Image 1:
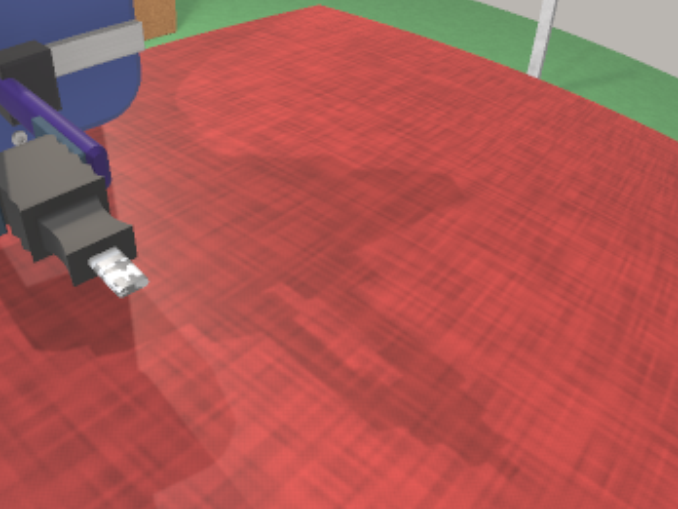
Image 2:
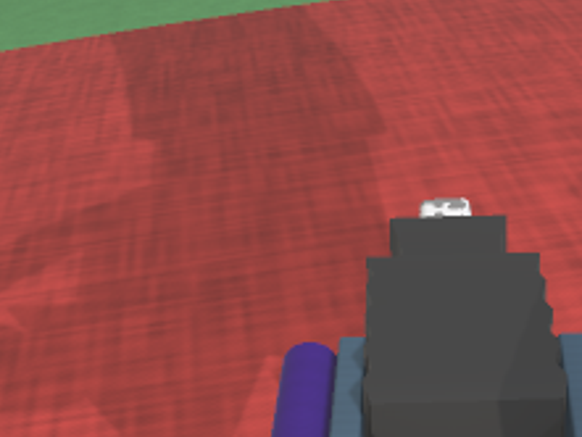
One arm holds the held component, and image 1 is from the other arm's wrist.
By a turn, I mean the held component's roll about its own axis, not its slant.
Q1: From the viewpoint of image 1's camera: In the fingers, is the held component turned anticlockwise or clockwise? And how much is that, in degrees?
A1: 0 degrees

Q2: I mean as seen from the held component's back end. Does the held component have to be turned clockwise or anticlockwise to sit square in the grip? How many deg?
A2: 0 degrees

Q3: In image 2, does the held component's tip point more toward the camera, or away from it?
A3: Away
